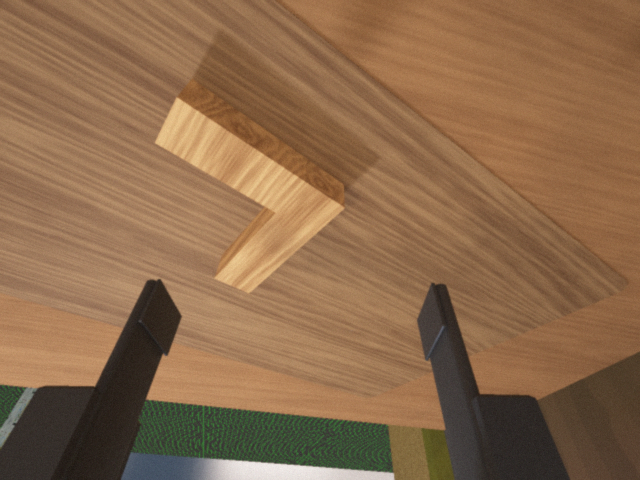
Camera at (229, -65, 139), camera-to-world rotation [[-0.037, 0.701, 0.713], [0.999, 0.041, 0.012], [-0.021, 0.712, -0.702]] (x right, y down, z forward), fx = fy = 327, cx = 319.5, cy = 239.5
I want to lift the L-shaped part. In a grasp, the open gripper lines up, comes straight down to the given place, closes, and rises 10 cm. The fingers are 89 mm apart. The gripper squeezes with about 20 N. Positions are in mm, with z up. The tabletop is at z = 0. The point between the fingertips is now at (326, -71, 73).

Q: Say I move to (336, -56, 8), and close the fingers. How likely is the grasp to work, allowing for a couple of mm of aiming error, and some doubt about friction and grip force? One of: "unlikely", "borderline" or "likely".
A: borderline

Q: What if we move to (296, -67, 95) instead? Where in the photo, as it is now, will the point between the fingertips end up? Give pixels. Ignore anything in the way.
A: (304, 307)

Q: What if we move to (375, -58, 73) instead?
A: (325, 361)

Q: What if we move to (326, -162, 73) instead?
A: (35, 290)

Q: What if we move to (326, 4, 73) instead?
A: (505, 308)

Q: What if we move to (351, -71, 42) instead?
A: (302, 274)

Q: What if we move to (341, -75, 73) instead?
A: (285, 321)

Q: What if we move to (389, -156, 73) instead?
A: (122, 366)
